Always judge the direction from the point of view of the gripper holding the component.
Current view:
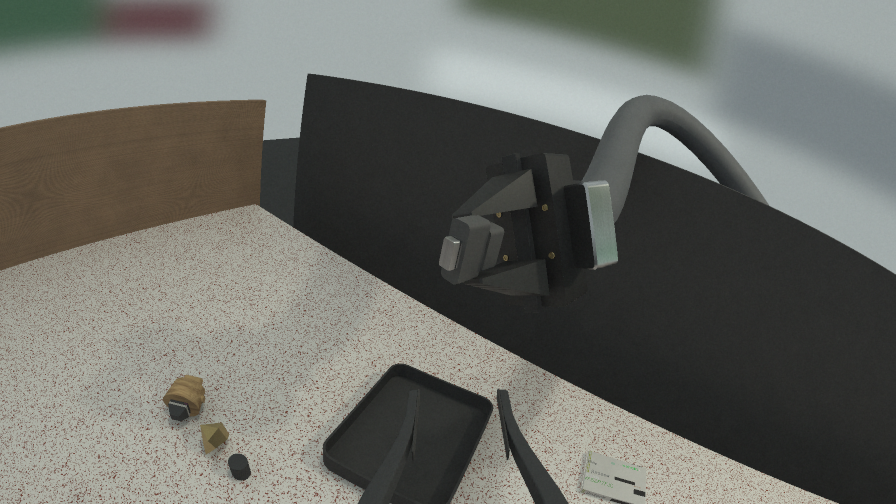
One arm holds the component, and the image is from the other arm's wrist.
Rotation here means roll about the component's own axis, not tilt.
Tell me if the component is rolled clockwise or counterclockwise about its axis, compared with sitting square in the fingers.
counterclockwise
